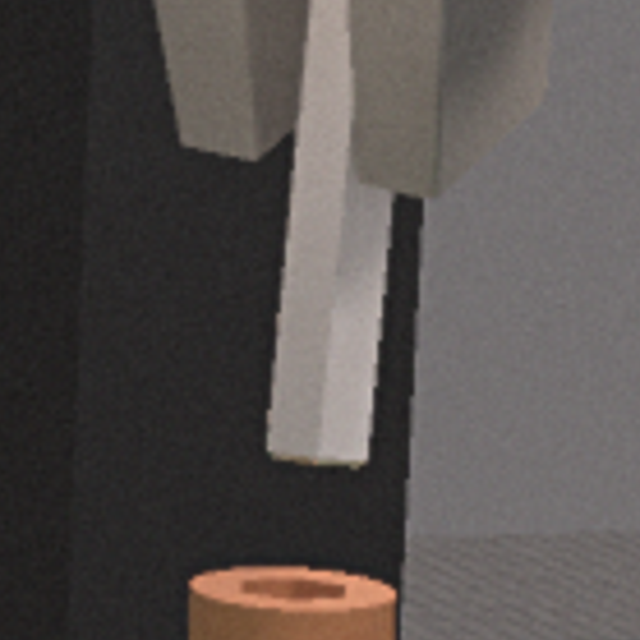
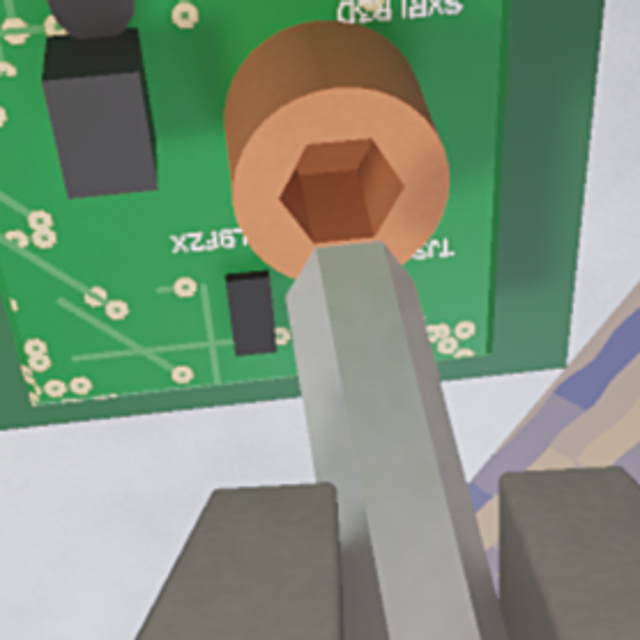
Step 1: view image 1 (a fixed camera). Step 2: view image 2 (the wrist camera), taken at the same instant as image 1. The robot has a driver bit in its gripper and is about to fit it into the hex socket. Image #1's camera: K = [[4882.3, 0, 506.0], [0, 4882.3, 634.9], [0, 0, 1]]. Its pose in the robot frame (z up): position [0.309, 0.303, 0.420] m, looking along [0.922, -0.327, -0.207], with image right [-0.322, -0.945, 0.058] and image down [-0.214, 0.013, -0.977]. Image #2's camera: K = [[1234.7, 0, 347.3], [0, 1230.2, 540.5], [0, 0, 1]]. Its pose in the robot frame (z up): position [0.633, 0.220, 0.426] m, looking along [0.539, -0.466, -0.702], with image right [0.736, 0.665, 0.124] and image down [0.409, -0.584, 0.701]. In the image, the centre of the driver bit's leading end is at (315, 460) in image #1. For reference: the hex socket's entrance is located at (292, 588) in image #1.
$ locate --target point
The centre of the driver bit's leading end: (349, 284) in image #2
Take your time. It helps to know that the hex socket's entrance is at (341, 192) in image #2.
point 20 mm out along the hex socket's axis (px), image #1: (305, 339)
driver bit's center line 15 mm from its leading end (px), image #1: (334, 271)
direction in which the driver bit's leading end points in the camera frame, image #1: [-0.10, 0.99, 0.11]
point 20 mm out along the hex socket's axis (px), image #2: (380, 350)
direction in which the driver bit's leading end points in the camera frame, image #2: [-0.13, -0.77, 0.62]
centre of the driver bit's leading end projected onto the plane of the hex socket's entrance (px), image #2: (332, 209)
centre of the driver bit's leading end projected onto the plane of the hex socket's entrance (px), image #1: (309, 587)
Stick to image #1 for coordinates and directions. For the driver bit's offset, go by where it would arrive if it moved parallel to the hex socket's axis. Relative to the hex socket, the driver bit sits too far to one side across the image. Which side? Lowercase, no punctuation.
right
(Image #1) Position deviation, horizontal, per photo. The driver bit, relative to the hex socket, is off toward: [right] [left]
Right
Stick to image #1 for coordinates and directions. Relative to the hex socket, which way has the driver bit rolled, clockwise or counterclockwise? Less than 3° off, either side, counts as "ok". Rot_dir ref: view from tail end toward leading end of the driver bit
ok
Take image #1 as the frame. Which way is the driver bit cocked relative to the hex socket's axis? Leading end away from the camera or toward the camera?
toward
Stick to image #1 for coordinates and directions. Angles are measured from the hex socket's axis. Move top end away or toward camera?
toward
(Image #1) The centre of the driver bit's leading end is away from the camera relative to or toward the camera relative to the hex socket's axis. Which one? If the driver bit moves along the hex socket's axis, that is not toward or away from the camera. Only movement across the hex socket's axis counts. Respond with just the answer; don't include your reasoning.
away
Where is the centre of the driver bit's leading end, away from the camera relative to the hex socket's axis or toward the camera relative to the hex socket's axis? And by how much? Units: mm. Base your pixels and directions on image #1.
away, 0.8 mm
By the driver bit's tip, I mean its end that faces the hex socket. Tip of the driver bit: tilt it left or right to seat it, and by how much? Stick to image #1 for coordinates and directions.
Right by 3°
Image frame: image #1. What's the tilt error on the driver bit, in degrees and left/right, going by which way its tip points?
3° left
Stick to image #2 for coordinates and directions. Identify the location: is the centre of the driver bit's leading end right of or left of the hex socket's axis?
left
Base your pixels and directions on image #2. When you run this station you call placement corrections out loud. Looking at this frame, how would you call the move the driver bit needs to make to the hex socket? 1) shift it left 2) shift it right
2
